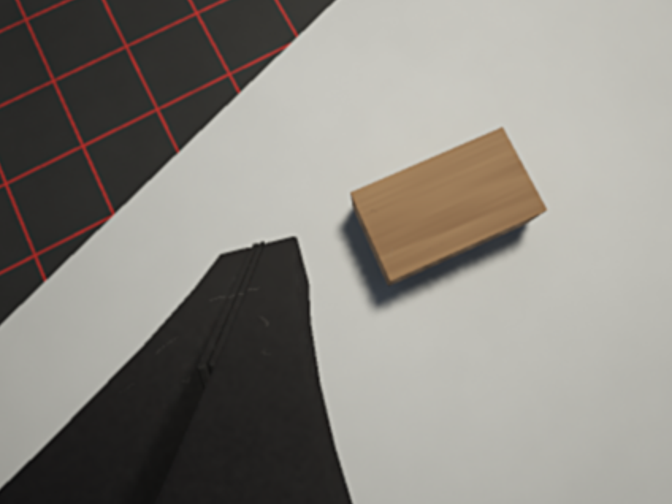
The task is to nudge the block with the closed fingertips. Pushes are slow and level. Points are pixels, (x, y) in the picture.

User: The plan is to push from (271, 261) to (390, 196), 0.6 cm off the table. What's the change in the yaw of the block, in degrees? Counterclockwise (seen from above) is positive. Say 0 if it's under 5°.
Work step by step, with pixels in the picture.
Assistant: In the picture, it goes mostly right.
The center of mass is at (444, 208).
The push's line passes above the center of mass.
Pushing right, above the center of mass, turns it clockwise.
Answer: -10
